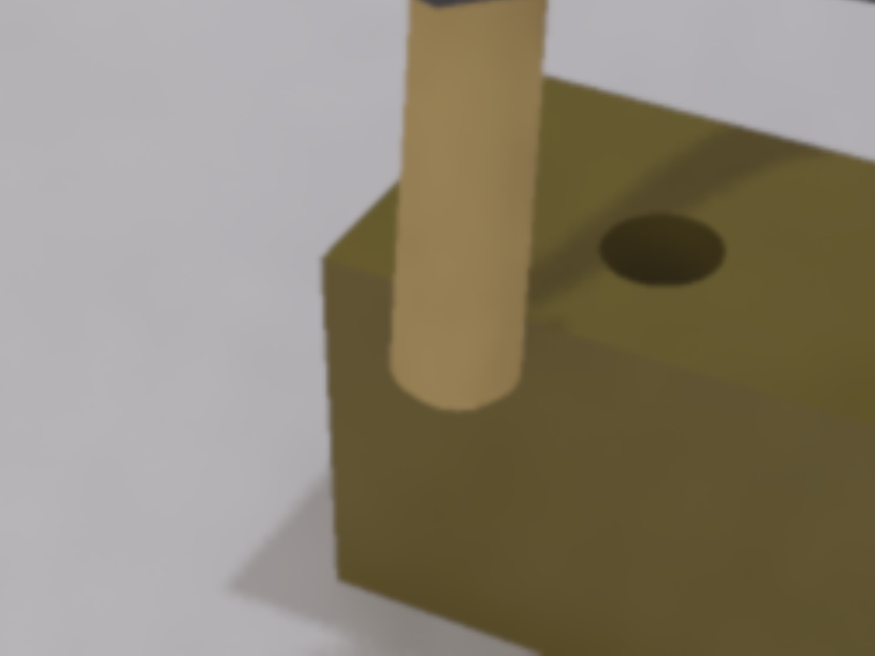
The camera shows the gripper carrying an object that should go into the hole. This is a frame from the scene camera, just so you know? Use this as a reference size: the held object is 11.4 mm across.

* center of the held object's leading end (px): (454, 382)
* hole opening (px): (662, 249)
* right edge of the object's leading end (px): (500, 385)
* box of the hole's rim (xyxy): [599, 213, 725, 286]
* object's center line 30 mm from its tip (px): (473, 83)
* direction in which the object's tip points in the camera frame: [-0.06, 0.91, 0.42]
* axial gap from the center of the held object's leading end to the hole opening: 2 mm
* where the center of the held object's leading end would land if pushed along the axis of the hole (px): (455, 402)
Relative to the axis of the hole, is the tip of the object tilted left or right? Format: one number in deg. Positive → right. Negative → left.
-4
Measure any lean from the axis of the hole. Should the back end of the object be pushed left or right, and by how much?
Left, 4°
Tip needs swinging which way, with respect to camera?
Away from the camera.
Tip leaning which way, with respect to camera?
Toward the camera.
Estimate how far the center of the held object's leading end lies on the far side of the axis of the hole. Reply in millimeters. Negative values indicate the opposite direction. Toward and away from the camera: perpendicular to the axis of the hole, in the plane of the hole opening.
-23
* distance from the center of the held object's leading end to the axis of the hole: 30 mm
